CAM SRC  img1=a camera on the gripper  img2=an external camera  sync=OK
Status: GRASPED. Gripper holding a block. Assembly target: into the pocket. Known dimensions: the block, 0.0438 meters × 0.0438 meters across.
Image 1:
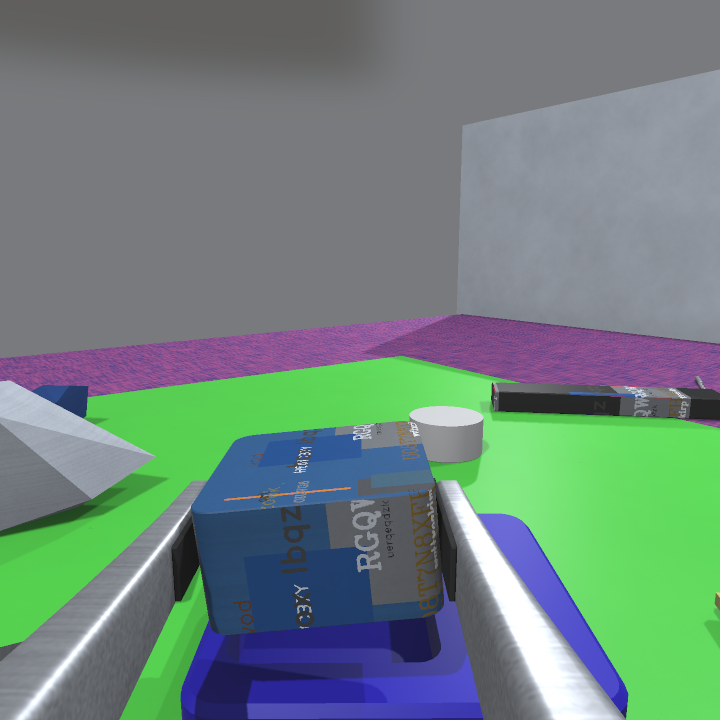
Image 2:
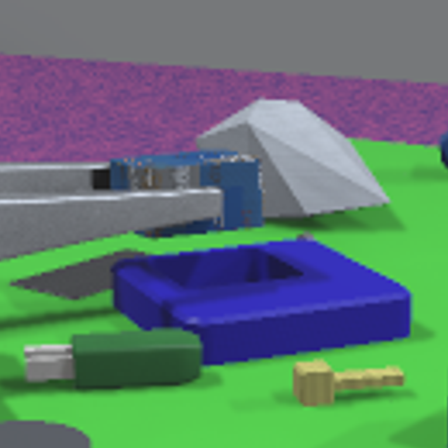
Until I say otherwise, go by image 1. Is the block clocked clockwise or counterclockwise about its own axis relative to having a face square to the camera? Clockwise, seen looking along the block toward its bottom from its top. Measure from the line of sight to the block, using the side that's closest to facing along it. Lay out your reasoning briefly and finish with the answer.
Across its bottom, its midline runs from (230, 572) to (433, 554)
Square to the camera, that would run from (229, 579) to (431, 548)
So it's rolled about 6° clockwise
=> clockwise
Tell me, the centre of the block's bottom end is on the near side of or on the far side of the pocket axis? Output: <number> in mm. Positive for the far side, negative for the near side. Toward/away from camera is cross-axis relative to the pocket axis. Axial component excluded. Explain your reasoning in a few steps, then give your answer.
Image 1: bottom at (331, 563), pocket at (336, 598)
Image 2: bottom at (187, 225), pocket at (224, 267)
Let g be the gap along the axis, d the offset away from image 1's camera, and s the offset to the right in image 1
s ≈ -1.0 mm
In image 1 it looks 6.9 mm out along the axis: 0.84 g + 0.54 d = 6.9
In image 2 it looks -12.7 mm across the axis (right is positive): 0.91 d + 0.41 s = -12.7
Solving: g = 16.9 mm, d = -13.5 mm
=> -13.5
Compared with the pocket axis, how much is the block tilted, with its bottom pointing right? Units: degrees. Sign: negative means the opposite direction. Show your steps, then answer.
Bottom at (331, 563)
20 mm back along its center line: (321, 476)
If it were straight, that would be at (330, 475)
The difference has a component of 9.5 px left
At about 4.8 px/mm, that's 9.5 / 4.8 = 2.0 mm
Its top leans asin(2.0 / 20) = 6° that way, so its bottom points right
=> +6
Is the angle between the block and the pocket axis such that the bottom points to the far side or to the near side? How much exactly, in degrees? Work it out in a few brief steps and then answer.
If it were straight, the block would be seen about 60° from end-on
It's seen about 61° from end-on
Its top leans 61 - 60 = 1° to the far side, so its bottom points to the near side
=> near side, 1 degree
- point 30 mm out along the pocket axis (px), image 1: (335, 481)
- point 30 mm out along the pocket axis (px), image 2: (222, 185)
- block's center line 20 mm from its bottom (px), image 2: (184, 169)
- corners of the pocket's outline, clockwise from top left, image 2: (143, 260), (257, 246), (308, 275), (187, 290)
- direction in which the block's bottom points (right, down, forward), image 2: [0.05, 0.97, 0.25]
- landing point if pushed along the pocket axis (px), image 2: (189, 271)
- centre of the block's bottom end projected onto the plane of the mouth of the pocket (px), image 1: (332, 633)
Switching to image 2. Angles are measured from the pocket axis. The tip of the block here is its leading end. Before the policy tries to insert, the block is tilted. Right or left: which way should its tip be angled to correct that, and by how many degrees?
Left, 2 degrees
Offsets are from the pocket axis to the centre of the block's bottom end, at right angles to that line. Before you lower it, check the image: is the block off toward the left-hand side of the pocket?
Yes
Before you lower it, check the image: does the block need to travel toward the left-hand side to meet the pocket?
No
